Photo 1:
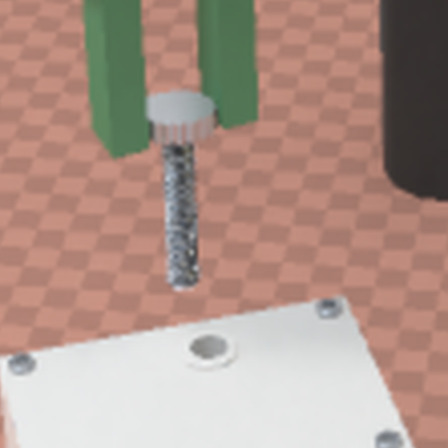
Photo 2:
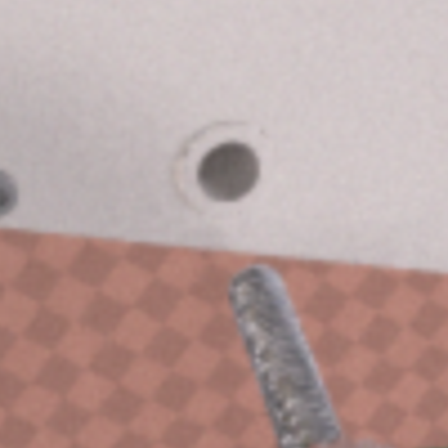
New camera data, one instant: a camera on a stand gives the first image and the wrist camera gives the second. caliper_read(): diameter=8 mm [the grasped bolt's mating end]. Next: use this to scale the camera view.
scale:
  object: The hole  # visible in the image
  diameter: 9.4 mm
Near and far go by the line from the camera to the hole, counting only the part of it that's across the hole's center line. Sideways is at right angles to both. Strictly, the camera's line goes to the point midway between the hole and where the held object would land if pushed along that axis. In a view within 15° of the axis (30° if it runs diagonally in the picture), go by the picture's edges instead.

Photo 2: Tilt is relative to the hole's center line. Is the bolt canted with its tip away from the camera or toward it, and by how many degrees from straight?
Tip toward the camera, 3.4°
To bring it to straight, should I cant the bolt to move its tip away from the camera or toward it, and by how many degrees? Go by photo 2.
Tip away from the camera, 3.4°
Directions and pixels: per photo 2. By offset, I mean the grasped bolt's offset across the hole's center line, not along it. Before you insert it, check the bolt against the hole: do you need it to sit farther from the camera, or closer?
Closer
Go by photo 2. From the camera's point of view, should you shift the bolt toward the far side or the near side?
The near side
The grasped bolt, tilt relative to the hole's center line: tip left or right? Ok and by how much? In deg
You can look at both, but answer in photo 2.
Right, 6.6 degrees
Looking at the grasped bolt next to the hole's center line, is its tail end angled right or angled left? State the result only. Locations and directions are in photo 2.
Left
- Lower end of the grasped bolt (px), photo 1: [183, 282]
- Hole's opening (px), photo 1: [209, 347]
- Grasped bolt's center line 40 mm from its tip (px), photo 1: [178, 136]
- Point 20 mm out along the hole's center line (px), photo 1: [205, 281]
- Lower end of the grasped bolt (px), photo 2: [254, 287]
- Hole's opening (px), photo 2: [229, 172]
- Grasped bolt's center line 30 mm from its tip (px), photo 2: [306, 429]
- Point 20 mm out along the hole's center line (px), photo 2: [271, 234]
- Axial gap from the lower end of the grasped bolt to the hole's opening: 12 mm
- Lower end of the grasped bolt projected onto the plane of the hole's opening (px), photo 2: [230, 247]
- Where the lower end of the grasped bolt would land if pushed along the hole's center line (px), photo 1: [186, 321]
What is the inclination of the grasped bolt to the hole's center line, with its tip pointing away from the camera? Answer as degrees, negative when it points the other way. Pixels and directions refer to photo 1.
-7.3
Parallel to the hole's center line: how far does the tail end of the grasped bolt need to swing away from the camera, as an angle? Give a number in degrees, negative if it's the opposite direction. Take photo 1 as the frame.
-7.3
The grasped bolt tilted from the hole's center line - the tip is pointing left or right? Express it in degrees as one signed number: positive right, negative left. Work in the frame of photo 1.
-1.1
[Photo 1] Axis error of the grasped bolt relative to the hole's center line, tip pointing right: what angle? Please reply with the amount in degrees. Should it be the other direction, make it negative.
-1.1
